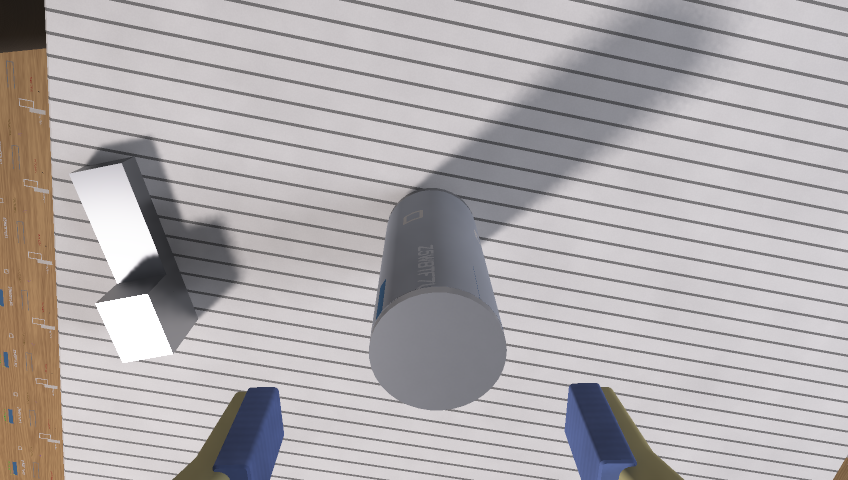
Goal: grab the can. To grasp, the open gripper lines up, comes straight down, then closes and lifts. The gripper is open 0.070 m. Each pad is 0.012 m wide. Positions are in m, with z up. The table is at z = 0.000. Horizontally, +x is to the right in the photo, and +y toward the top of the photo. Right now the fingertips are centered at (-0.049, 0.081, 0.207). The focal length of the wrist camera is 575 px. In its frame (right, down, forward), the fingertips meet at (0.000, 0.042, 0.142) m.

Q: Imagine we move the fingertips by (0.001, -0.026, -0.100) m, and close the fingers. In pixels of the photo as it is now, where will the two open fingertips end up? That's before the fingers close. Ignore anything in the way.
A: (343, 310) and (508, 308)

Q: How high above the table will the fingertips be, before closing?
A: 0.107 m

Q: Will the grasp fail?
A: No.
